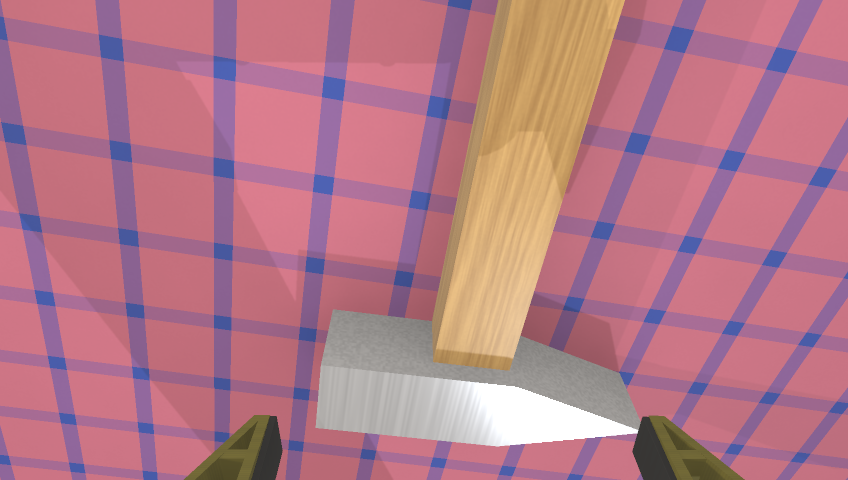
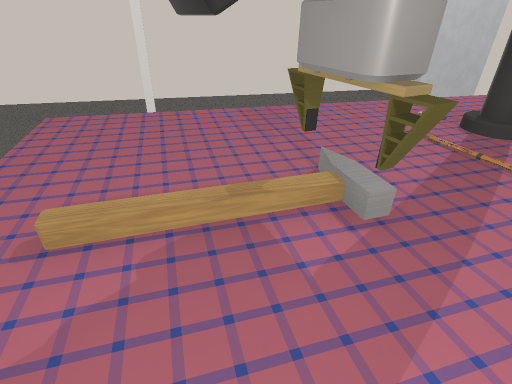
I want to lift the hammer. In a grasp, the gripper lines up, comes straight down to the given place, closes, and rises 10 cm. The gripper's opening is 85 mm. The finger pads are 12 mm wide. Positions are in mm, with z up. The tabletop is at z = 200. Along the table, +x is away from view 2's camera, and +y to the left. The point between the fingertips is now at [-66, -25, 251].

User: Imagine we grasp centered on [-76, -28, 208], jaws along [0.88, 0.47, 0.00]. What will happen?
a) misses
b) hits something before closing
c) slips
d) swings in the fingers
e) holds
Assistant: e
